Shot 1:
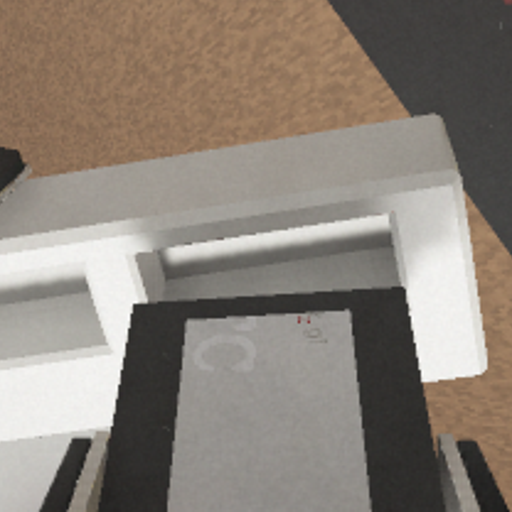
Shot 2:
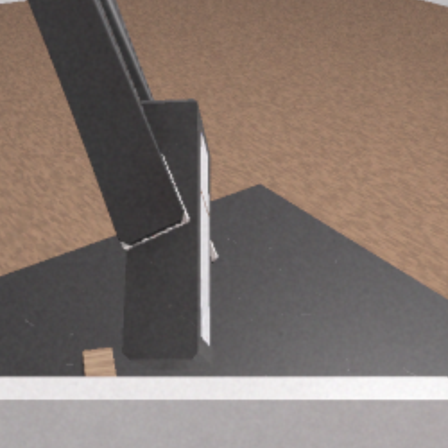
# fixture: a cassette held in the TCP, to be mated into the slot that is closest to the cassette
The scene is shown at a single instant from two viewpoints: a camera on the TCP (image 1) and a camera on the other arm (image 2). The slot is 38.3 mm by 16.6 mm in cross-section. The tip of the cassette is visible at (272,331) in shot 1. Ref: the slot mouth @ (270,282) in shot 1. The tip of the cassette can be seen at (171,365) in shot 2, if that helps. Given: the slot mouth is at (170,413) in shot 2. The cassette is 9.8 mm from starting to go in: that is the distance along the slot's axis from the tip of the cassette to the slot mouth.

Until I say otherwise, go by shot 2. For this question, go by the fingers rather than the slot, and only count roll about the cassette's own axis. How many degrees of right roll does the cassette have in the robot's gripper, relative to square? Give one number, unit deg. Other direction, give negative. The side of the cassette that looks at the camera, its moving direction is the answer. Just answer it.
5
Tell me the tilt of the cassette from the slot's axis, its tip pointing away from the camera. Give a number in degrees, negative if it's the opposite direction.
1
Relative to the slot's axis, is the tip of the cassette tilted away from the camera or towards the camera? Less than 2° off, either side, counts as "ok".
ok
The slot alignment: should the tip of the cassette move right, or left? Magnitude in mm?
0 mm
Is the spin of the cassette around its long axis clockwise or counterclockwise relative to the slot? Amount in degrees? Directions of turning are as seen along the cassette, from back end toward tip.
Clockwise, 6°
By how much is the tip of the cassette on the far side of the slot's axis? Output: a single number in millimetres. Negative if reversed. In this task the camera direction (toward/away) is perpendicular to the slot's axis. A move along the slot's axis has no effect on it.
0
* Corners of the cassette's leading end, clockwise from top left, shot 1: (144,303), (395,287), (399,359), (156,373)
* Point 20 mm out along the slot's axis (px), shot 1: (272,390)
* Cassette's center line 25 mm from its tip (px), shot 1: (274,493)
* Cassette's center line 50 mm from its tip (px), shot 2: (174,154)
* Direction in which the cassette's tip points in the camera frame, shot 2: [0.00, 0.90, -0.44]
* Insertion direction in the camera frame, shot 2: [0.00, 0.89, -0.45]
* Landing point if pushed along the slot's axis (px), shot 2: (170,413)
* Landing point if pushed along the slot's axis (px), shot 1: (271,282)
